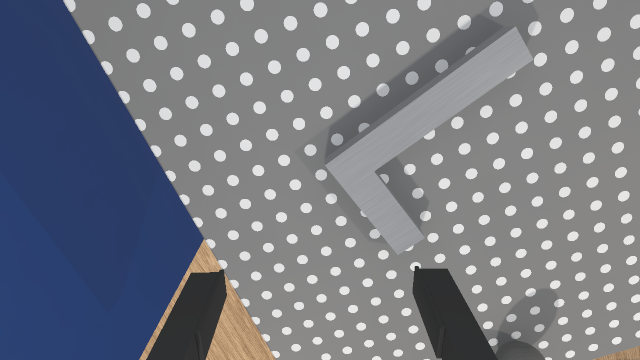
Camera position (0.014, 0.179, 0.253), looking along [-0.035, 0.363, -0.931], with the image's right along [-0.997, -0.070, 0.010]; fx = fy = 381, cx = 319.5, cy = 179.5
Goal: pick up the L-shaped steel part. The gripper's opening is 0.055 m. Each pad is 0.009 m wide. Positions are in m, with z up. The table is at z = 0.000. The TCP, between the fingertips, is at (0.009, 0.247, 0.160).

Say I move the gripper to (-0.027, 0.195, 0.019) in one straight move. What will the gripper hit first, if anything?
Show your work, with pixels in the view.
Path of the gripper's tip: (319, 280) to (383, 66)
Height above the table: 0.160 m to 0.019 m
Nothing is in the way.
Answer: Nothing

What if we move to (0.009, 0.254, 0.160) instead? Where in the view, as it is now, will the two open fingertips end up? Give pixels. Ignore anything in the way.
(226, 303) and (409, 300)
